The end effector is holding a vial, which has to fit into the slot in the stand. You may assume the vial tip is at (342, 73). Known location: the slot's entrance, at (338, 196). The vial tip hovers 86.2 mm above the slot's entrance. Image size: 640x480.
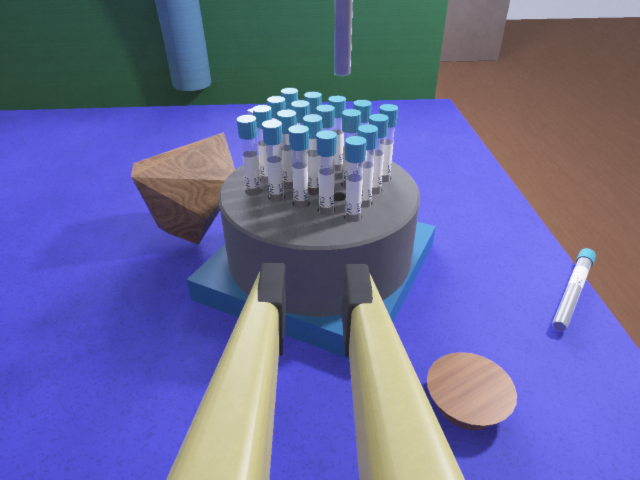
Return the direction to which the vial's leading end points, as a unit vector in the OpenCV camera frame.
[0.01, 0.81, 0.59]
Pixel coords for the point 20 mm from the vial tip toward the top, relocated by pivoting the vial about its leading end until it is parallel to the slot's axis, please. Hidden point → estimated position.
(342, 39)
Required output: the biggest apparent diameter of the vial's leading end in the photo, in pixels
15
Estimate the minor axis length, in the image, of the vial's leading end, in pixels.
5
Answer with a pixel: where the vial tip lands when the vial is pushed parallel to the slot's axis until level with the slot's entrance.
(339, 196)
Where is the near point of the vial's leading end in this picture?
(342, 76)
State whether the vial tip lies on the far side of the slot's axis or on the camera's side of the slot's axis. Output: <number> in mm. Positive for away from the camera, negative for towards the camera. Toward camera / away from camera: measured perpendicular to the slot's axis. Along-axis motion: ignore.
-0.2
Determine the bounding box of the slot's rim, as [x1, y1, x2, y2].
[330, 192, 346, 200]
